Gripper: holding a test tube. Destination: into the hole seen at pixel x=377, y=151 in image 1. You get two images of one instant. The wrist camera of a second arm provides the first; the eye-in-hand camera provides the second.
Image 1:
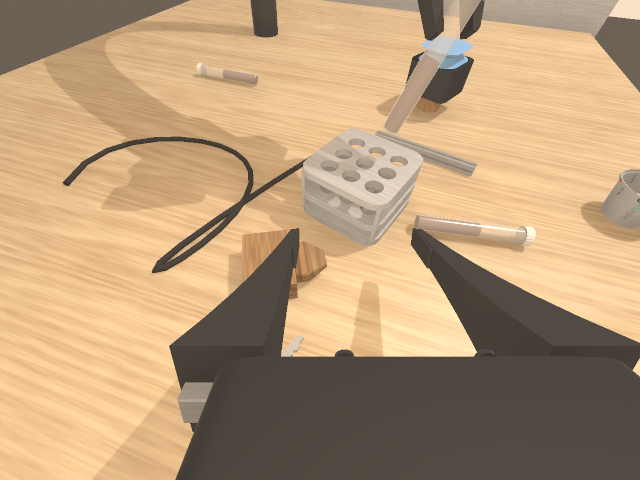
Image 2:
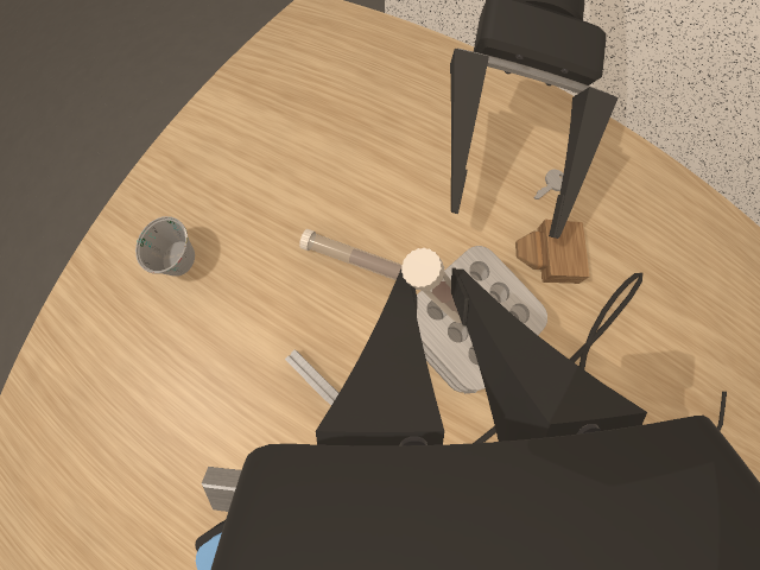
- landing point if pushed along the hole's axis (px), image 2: [454, 320]
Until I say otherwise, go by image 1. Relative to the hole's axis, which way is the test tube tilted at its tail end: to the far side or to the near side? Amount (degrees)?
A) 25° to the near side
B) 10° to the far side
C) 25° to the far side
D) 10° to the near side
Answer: B
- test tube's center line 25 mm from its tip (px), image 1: [409, 97]
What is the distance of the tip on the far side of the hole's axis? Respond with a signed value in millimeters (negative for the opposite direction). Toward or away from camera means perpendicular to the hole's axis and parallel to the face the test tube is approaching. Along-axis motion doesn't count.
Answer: -5.6
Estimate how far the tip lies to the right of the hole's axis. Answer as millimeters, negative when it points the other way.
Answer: 5.6
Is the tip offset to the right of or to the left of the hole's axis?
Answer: right
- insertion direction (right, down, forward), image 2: [0.00, 0.28, 0.96]
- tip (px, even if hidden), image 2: [460, 312]
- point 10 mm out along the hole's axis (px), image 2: [461, 328]
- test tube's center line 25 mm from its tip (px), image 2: [452, 303]
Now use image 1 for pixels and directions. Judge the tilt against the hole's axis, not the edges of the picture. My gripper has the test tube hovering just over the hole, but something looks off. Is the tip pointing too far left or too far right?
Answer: Too far left.
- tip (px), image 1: [389, 130]
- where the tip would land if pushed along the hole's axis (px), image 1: [383, 157]
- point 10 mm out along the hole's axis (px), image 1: [379, 140]
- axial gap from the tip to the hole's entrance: 22.9 mm
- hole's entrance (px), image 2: [458, 331]
